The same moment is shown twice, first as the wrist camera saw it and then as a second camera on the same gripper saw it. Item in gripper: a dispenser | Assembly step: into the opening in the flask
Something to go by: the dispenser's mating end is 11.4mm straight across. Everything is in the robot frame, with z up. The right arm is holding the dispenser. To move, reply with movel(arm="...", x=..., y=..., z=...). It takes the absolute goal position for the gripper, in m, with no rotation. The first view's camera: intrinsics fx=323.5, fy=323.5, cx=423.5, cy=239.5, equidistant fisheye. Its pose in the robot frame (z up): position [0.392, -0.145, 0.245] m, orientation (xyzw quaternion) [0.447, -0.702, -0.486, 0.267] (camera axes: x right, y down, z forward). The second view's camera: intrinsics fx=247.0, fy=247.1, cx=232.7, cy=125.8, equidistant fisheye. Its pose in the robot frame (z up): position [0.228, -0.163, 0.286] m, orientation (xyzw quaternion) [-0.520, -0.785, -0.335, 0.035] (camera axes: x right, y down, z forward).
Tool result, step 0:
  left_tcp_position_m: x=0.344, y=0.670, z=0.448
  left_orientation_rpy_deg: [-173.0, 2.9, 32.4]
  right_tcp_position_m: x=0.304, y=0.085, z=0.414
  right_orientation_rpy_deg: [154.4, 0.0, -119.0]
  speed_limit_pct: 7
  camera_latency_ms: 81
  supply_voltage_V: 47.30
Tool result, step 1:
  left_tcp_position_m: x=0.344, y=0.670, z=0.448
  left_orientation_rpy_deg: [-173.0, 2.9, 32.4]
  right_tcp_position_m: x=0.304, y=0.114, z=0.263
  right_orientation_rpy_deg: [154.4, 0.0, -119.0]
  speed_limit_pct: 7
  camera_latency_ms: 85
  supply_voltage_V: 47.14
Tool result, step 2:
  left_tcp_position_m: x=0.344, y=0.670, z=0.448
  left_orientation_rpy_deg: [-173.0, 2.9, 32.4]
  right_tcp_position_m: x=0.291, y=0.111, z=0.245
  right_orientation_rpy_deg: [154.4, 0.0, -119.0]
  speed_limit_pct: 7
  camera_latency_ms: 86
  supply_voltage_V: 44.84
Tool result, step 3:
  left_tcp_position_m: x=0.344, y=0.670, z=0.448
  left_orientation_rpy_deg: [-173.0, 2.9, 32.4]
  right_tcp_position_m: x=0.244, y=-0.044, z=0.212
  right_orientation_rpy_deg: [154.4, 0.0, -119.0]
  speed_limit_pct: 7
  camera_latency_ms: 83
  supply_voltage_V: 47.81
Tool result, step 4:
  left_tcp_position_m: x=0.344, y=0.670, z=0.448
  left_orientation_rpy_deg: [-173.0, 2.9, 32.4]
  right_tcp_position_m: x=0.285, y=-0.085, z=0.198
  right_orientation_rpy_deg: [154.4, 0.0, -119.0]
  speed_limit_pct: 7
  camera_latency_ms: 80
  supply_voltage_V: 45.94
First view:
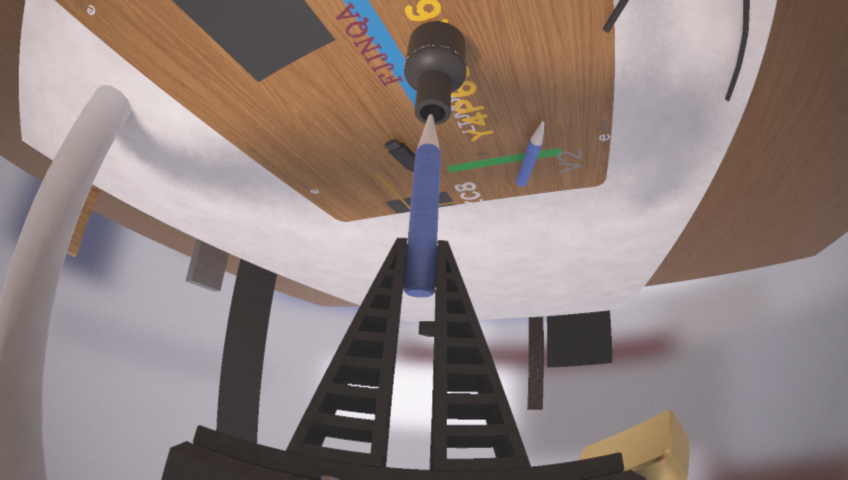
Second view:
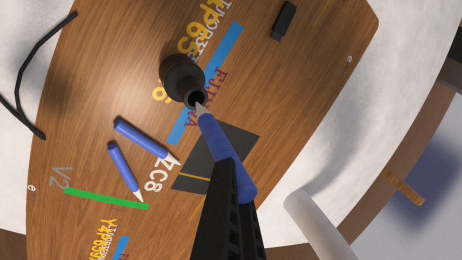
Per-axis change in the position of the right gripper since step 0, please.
x=-0.019, y=-0.170, z=-0.216
